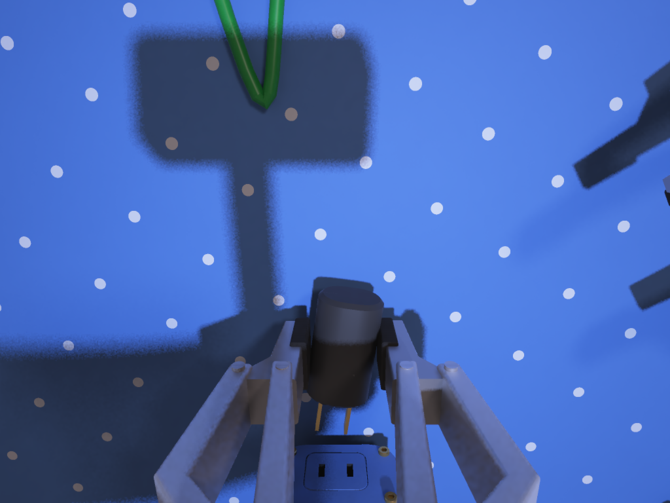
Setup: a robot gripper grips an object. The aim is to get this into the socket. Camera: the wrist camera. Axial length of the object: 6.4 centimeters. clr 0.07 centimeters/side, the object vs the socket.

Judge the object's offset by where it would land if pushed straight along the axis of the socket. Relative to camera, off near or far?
Far

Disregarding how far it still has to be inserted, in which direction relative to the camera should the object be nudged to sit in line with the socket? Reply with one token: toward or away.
toward

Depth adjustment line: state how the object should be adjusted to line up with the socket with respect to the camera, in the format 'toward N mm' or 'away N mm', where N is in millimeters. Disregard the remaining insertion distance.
toward 4 mm

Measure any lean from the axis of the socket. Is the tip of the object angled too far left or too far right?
Too far left

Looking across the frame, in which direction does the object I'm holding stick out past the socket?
To the left.

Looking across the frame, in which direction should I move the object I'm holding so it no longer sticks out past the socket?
To the right.
